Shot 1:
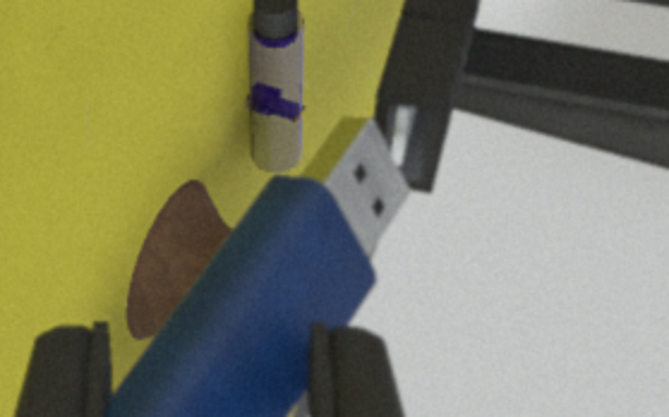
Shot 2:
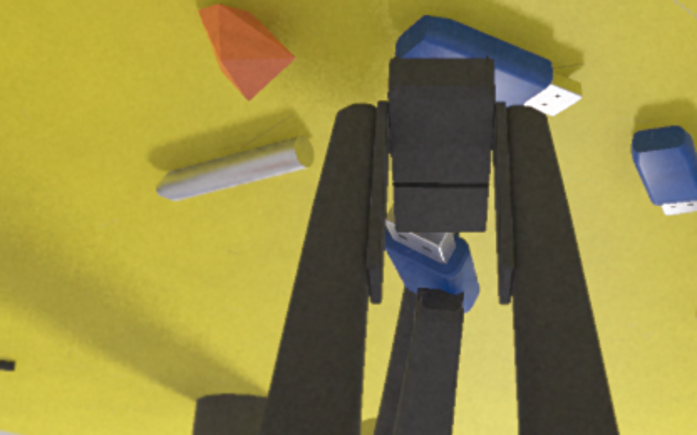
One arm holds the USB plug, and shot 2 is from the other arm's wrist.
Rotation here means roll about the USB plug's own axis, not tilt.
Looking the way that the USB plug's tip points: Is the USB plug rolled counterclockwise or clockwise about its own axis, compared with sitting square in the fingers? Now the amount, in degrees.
32.6° counterclockwise

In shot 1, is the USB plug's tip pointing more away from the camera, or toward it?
Away

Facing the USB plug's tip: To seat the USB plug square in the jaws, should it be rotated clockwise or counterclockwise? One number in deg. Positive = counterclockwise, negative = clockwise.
+32.6
